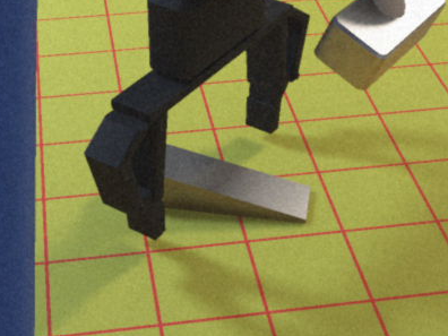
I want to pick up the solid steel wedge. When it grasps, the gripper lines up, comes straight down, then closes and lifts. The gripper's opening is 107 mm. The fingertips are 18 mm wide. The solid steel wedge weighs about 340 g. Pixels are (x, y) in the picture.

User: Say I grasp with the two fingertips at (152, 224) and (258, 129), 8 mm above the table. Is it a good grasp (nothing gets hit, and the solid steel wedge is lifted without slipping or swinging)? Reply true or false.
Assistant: true
